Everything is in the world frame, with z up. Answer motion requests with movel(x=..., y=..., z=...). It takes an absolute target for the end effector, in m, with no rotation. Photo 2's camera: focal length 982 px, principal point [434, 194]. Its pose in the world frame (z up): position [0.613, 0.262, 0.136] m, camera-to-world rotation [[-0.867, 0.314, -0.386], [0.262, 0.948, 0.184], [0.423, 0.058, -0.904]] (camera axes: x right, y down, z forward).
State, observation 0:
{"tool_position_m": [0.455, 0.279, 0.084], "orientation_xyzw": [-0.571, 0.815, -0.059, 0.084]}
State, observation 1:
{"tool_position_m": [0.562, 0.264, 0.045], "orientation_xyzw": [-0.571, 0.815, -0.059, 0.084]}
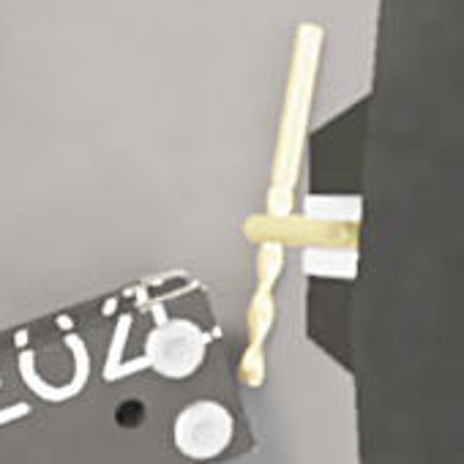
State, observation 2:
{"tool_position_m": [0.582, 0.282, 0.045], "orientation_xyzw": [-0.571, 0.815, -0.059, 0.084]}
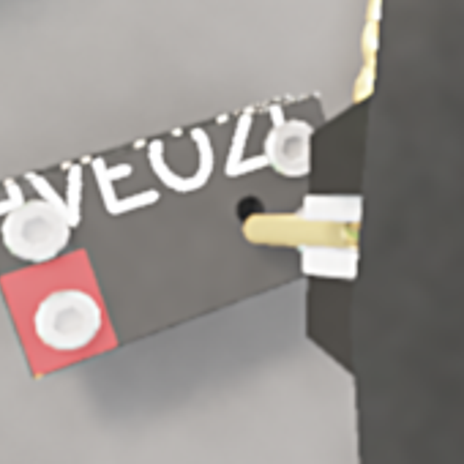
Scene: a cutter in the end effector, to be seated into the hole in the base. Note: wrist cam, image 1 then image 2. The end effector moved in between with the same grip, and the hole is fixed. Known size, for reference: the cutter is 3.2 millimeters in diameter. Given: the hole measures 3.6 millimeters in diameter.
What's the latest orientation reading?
[-0.571, 0.815, -0.059, 0.084]
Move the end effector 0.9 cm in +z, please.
movel(x=0.582, y=0.282, z=0.054)
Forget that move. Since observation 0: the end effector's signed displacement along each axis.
[0.127, 0.003, -0.039]
